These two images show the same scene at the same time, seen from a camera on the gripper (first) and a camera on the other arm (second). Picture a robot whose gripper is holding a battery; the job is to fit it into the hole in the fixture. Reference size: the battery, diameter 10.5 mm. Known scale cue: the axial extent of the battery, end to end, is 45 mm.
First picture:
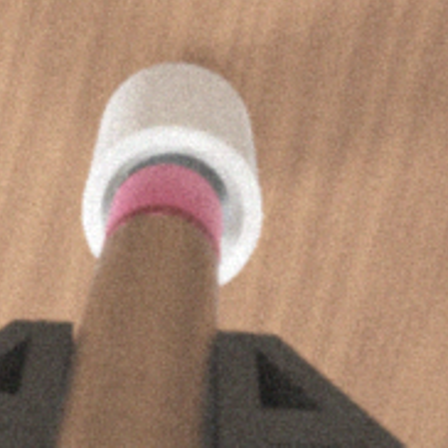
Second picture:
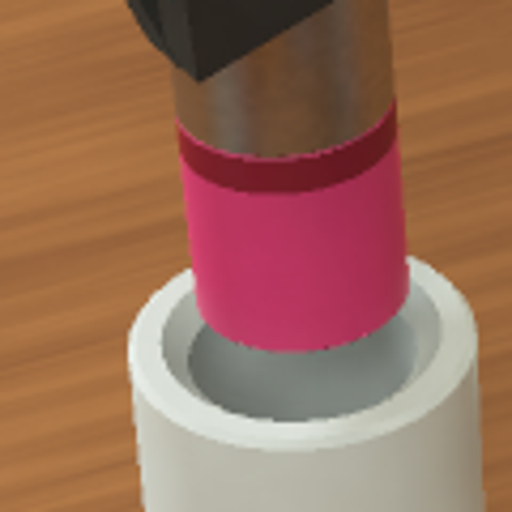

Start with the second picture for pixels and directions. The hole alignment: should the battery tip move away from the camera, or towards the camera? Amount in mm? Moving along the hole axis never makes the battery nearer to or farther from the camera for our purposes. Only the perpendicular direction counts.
towards, 1 mm
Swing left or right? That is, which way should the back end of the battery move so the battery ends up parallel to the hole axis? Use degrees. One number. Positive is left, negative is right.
-1
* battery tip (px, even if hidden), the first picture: [166, 216]
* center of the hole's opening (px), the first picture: [172, 214]
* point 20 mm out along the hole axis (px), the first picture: [167, 321]
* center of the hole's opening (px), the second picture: [301, 334]
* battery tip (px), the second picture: [302, 295]
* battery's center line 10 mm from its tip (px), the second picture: [286, 124]
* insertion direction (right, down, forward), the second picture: [0.11, 0.80, 0.59]
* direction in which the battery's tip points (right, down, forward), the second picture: [0.12, 0.82, 0.56]
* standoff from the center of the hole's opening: 2 mm
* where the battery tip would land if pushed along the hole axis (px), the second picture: [305, 325]
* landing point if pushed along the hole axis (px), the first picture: [167, 208]
